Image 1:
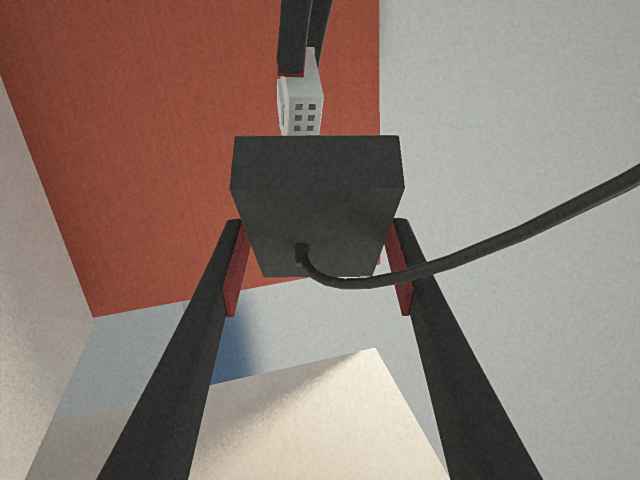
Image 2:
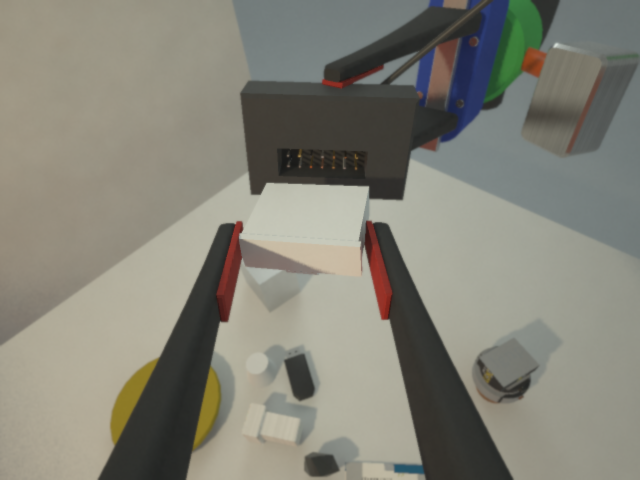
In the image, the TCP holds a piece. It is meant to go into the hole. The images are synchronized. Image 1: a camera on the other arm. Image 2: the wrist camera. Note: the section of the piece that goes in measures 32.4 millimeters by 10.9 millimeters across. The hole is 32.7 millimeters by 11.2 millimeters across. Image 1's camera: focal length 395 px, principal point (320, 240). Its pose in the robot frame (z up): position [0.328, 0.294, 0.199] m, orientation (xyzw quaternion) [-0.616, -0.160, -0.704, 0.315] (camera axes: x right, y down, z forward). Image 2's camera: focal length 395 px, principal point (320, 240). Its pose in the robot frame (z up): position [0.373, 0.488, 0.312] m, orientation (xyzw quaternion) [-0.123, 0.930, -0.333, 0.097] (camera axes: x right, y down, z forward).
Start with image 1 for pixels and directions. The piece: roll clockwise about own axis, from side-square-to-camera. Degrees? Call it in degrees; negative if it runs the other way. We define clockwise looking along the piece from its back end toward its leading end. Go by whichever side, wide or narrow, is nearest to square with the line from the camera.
-11
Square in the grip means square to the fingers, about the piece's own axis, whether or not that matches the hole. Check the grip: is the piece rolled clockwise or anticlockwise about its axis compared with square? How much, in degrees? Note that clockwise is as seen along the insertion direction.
7° anticlockwise
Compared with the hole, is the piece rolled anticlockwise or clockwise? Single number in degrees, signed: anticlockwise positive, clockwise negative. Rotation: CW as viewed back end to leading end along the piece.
+6
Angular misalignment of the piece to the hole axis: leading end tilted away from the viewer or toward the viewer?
toward
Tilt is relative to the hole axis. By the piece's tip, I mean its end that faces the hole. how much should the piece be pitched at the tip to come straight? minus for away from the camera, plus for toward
-9°
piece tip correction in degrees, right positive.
-7
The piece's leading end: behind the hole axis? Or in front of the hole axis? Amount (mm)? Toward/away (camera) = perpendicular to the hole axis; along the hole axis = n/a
0.1 mm behind
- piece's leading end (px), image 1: (303, 138)
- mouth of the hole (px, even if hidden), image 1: (302, 199)
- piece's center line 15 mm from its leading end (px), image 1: (298, 109)
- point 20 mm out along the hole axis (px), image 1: (303, 147)
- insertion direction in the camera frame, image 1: [0.01, 0.91, -0.42]
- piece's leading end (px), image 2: (318, 198)
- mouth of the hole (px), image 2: (322, 164)
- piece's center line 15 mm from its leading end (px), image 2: (308, 229)
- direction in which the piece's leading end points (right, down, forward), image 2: [0.20, -0.69, 0.70]
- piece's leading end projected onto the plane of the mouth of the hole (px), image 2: (321, 164)
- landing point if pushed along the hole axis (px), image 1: (302, 199)
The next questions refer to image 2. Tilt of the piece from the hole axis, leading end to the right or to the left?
right
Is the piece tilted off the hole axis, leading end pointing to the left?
no
